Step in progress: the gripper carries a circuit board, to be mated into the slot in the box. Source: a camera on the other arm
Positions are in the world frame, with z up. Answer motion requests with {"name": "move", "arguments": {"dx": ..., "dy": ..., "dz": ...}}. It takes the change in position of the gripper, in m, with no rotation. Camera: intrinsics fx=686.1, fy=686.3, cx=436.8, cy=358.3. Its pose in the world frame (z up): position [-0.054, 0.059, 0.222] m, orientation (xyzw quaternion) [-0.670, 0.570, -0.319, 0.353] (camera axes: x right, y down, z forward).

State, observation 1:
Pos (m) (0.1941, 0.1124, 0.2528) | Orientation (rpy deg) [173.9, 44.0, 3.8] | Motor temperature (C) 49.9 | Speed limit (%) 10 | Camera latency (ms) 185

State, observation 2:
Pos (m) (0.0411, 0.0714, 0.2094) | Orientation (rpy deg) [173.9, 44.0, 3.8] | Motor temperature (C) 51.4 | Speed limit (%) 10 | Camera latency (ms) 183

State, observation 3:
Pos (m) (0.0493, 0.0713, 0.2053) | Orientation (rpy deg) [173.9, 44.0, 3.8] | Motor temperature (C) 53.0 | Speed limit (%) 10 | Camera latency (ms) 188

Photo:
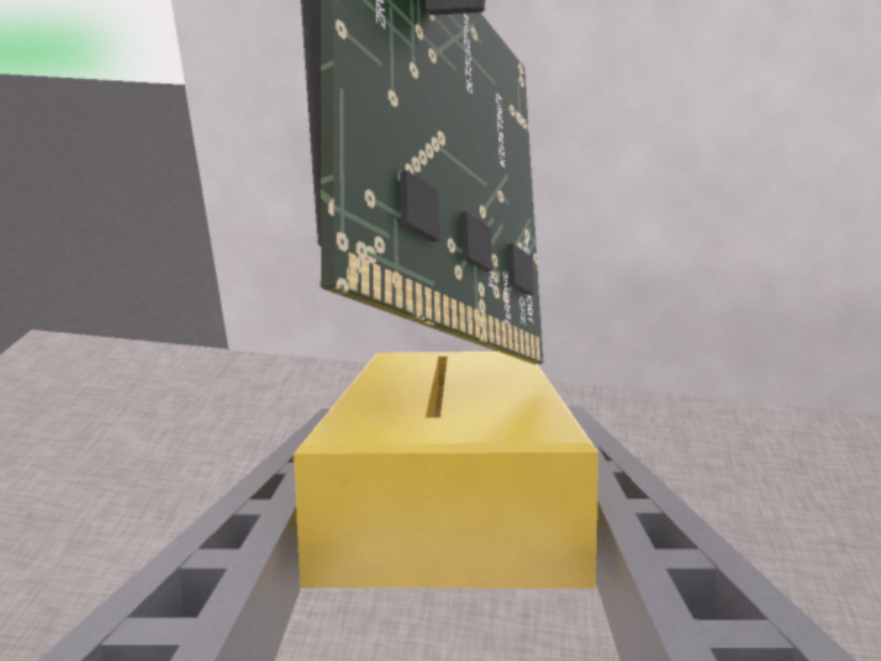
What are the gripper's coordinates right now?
(0.0493, 0.0713, 0.2053)
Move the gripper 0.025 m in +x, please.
{"name": "move", "arguments": {"dx": 0.0250, "dy": 0.0000, "dz": 0.0000}}
